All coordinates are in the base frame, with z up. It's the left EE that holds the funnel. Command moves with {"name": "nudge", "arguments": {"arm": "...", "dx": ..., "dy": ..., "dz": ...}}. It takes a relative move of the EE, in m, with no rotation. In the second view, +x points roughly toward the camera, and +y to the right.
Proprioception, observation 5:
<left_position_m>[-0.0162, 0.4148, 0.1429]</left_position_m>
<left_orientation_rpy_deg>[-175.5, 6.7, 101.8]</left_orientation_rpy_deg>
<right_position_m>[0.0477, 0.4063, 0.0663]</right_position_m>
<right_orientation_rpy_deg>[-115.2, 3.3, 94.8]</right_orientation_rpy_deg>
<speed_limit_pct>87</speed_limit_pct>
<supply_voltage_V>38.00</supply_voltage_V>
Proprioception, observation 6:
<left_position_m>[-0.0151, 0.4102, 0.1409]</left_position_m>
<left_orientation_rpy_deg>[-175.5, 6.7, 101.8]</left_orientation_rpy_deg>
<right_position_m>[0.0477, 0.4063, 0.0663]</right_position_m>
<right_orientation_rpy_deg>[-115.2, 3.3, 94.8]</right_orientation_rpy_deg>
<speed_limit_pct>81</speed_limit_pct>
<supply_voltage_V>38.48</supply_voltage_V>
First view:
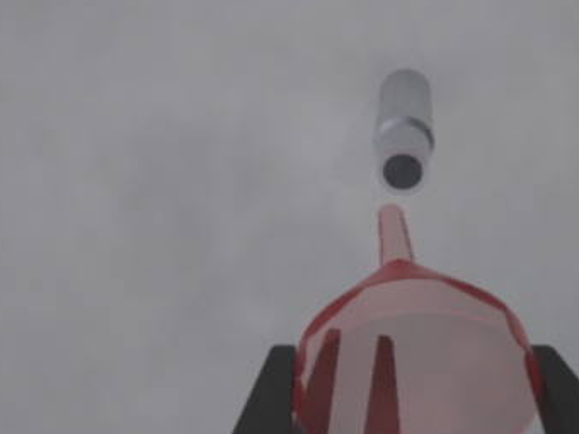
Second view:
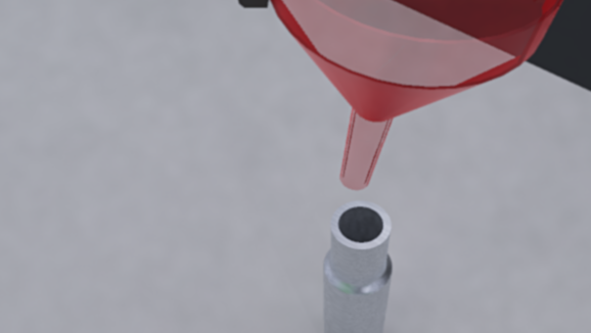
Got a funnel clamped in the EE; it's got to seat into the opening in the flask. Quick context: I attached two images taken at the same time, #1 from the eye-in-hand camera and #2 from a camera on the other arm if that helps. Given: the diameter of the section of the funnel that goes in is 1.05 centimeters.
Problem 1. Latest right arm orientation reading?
[-115.2, 3.3, 94.8]
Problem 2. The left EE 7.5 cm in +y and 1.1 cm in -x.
{"name": "nudge", "arguments": {"arm": "left", "dx": -0.0110, "dy": 0.0750, "dz": 0.0000}}
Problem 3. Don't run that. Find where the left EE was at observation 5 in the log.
[-0.0162, 0.4148, 0.1429]
